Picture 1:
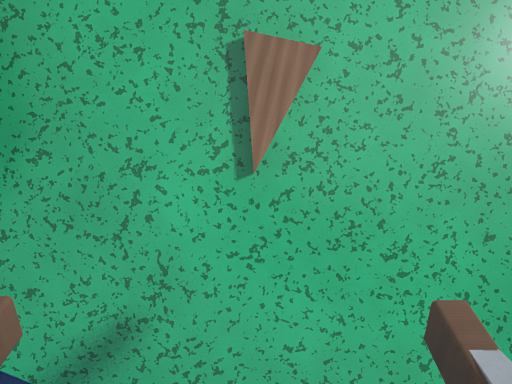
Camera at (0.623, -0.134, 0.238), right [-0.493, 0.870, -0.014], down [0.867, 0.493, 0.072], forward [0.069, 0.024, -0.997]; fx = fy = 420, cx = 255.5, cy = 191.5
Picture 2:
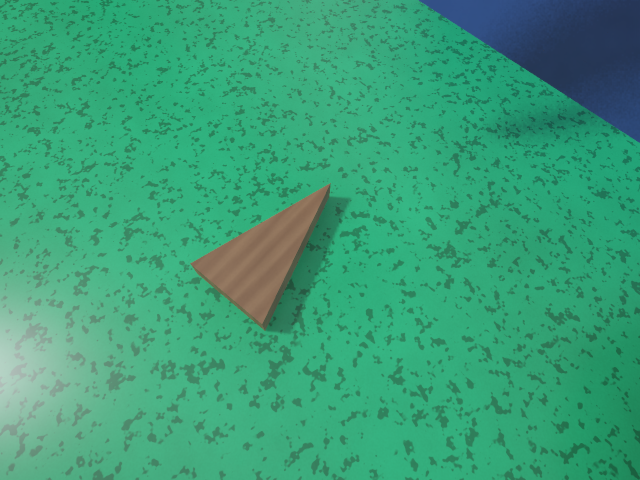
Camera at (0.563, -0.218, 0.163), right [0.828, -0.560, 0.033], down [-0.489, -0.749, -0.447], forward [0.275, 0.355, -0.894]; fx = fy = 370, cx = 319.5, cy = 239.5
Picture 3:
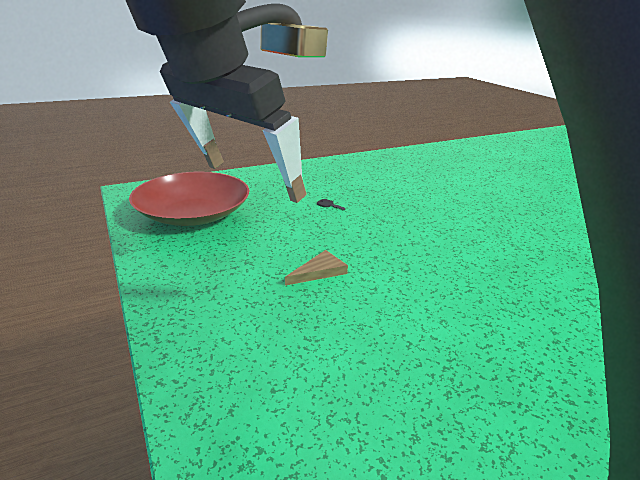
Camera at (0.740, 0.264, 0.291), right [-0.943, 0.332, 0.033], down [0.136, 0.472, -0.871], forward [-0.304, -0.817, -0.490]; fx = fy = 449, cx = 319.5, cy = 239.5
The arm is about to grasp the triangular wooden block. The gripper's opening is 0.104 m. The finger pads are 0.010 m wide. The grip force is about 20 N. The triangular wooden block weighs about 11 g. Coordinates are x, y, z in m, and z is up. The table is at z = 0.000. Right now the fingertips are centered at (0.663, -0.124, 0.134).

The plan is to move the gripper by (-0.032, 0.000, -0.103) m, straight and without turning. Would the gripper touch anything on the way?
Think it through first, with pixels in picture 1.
Path of the gripper's tip: (221, 318) to (273, 186)
Height above the table: 0.134 m to 0.031 m
Nothing is in the way.
Answer: No

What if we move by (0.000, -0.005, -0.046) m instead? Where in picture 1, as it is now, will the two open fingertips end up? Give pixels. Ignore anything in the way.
(79, 262) and (364, 265)

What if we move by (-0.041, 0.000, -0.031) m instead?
(131, 173) and (455, 175)
